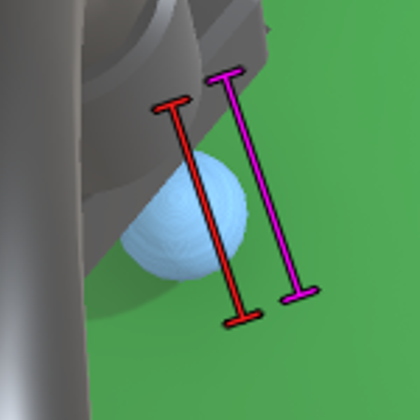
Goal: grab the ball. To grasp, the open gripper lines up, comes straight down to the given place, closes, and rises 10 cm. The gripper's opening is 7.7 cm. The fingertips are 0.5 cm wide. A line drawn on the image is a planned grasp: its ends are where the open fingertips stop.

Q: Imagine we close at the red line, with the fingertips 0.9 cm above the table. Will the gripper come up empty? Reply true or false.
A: false
